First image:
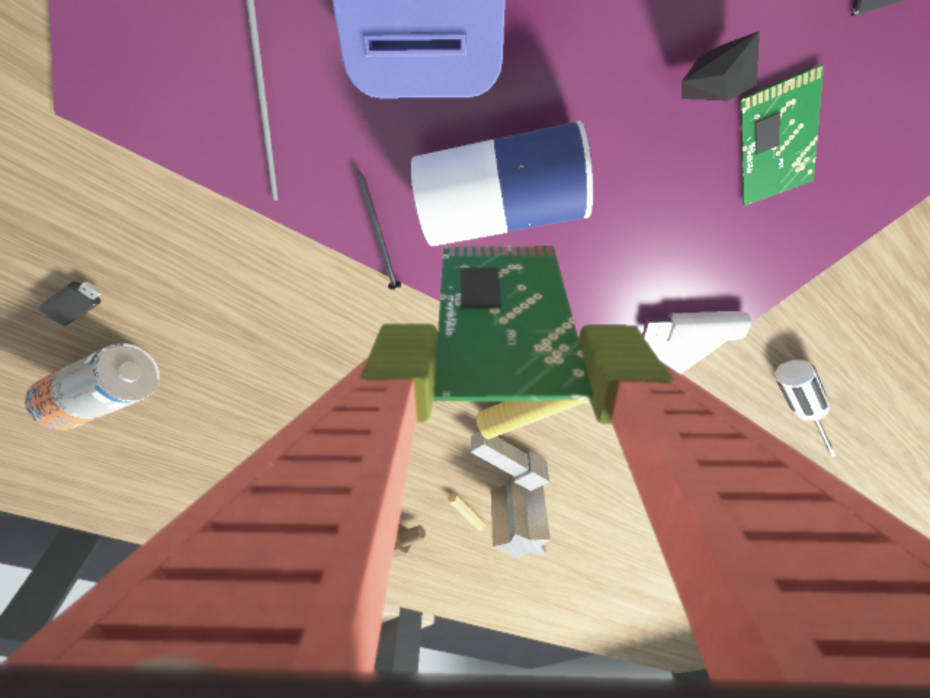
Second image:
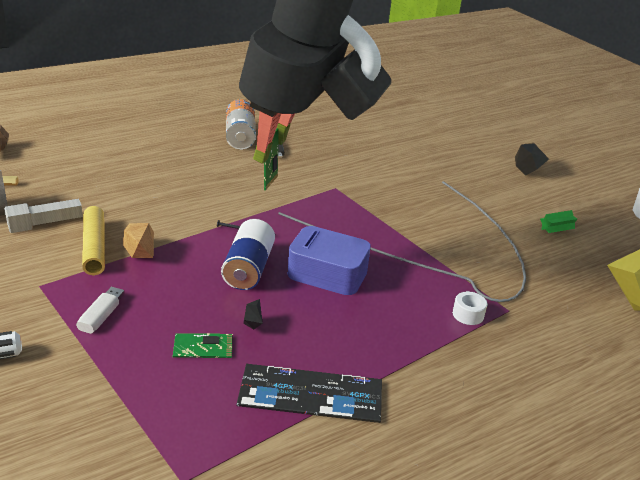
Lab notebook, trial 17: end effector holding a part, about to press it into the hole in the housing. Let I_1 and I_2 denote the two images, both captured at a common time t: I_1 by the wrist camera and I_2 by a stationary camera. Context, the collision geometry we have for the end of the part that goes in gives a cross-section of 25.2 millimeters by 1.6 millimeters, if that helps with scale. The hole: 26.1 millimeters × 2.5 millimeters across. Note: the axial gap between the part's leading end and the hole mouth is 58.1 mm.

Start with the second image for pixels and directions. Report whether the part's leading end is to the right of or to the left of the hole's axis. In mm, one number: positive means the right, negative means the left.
-36.5
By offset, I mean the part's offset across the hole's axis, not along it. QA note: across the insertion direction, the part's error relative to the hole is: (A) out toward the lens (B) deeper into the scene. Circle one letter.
A
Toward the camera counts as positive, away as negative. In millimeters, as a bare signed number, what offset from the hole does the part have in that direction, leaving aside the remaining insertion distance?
10.3
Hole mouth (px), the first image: x=414, y=45
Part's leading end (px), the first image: x=498, y=249
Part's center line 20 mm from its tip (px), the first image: x=503, y=304
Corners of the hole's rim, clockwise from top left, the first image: x=367, y=40, x=461, y=39, x=461, y=49, x=369, y=50
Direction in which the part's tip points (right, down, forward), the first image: [0.00, -0.71, 0.70]
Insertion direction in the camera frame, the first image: [0.01, -0.69, 0.73]
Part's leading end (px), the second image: x=271, y=183
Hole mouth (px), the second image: x=311, y=238
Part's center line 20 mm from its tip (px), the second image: x=271, y=161
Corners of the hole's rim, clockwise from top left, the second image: x=315, y=230, x=317, y=231, x=307, y=246, x=304, y=245
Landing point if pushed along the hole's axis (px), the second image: x=268, y=242
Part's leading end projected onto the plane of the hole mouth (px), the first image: x=490, y=158
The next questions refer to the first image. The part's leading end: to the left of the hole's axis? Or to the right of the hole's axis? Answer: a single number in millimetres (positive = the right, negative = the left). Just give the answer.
22.5
